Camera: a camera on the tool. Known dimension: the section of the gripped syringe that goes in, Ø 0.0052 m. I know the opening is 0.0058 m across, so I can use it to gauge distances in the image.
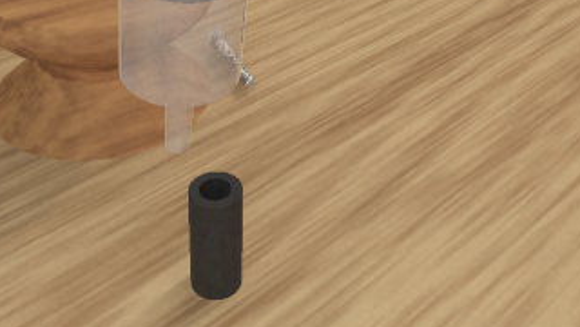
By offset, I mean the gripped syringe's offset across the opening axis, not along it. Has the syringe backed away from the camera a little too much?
Yes
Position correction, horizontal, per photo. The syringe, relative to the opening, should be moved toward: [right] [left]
Right
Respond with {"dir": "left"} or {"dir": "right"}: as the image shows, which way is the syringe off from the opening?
{"dir": "left"}
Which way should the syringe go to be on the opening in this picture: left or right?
right
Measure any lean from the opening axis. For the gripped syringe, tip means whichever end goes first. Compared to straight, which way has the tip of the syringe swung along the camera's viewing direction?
Away from the camera
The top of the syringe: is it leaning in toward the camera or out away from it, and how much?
In toward the camera, 5.1 degrees
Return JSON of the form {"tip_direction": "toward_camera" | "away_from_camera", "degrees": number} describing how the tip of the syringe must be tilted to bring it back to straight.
{"tip_direction": "toward_camera", "degrees": 5.1}
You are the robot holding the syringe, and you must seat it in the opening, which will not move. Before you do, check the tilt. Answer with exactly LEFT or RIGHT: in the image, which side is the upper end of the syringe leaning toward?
RIGHT
